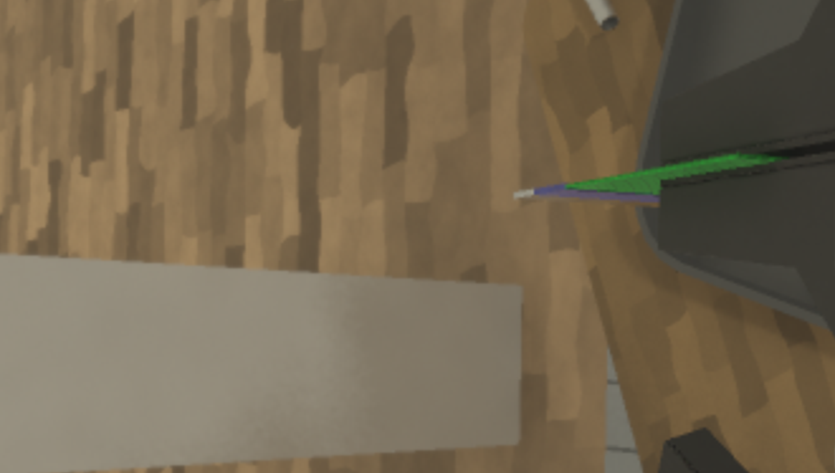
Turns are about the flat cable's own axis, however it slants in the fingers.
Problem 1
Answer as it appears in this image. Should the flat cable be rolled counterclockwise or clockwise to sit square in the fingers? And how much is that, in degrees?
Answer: 2° clockwise

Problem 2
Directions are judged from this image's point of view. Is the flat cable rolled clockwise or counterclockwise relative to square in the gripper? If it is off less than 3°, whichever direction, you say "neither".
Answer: neither
